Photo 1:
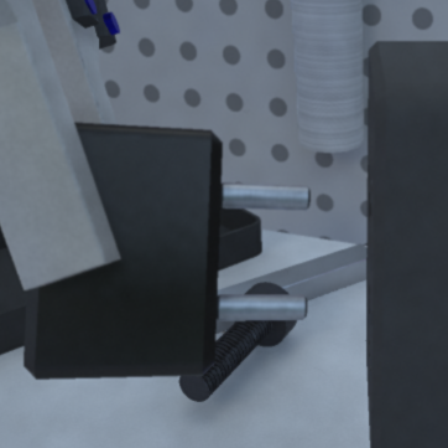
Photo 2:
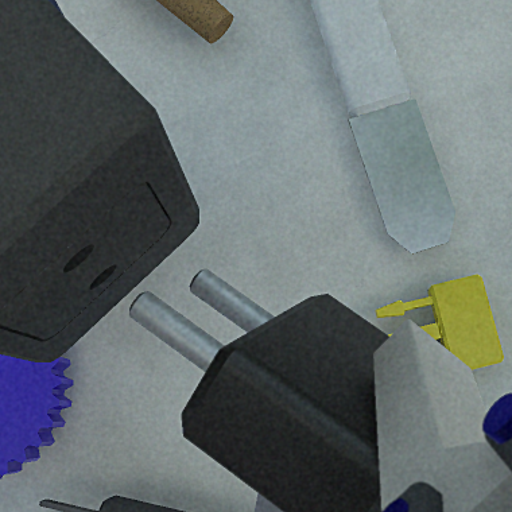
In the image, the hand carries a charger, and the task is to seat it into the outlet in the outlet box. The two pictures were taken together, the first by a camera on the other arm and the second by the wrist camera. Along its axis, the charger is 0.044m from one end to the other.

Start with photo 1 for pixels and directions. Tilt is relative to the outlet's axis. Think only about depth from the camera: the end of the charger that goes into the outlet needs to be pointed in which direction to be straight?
Toward the camera

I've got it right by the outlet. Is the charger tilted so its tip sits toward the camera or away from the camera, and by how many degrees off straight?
Tip away from the camera, 12°

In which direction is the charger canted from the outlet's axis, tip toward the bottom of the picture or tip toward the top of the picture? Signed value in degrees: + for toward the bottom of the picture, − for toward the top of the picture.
1

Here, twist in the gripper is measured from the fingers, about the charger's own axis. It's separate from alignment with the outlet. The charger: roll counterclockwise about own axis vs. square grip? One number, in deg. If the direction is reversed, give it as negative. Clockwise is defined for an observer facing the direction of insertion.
2

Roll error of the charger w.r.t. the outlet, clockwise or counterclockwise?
counterclockwise

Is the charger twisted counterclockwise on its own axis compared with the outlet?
yes

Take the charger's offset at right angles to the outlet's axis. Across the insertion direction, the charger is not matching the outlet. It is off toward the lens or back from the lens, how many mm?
Toward the lens, 7.0 mm.

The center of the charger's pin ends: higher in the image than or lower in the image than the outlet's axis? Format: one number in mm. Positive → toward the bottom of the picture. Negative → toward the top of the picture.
-0.4

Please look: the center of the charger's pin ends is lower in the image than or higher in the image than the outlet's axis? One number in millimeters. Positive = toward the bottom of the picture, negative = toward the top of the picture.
-0.4

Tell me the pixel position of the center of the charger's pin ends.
[307, 252]

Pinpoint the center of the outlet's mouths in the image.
[369, 254]

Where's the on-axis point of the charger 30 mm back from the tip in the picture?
[127, 249]

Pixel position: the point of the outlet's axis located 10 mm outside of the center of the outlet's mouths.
[315, 254]

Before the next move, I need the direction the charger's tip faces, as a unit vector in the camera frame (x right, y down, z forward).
[0.97, 0.04, 0.25]

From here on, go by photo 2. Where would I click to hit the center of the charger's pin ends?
[168, 289]

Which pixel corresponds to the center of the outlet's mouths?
[91, 268]

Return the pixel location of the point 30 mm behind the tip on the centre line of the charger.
[335, 409]

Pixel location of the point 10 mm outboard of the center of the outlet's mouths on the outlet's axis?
[136, 315]

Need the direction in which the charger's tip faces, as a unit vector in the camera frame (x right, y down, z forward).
[-0.81, -0.55, 0.20]

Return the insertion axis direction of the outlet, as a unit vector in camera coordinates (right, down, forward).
[-0.70, -0.71, 0.11]

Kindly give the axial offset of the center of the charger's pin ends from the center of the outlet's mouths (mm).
11.0 mm

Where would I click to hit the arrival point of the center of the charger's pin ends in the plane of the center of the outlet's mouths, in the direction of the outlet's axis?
[117, 236]

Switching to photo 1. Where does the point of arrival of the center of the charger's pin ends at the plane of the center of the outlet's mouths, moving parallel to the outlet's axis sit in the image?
[370, 252]

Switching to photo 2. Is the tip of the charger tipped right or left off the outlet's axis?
left

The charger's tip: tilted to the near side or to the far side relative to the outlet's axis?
far side

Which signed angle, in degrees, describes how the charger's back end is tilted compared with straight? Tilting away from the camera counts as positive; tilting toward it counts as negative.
-7°
